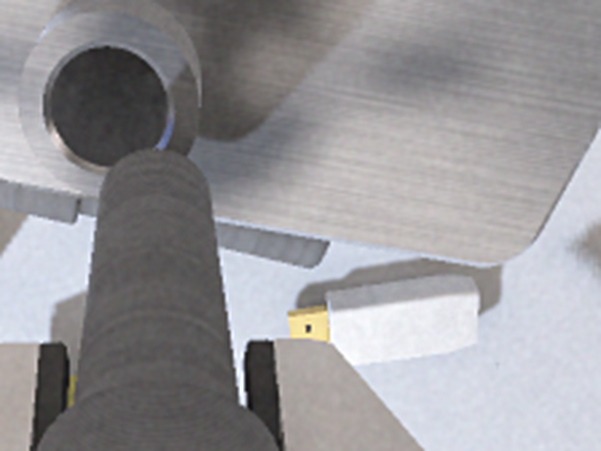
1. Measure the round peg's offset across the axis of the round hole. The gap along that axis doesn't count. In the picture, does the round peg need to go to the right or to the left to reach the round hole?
It needs to go to the left.
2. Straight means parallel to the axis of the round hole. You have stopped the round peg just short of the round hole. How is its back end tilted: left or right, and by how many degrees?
Right, 3°
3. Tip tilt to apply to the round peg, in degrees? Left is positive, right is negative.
-3°
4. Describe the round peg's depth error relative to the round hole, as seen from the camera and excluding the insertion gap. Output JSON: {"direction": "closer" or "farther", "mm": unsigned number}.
{"direction": "farther", "mm": 9}
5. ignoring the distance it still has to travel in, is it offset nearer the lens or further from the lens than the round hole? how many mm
further from the lens, 9 mm
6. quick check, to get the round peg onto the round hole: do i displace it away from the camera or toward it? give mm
toward the camera, 9 mm
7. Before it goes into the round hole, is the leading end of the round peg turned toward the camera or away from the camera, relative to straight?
away
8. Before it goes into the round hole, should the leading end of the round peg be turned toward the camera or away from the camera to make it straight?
toward
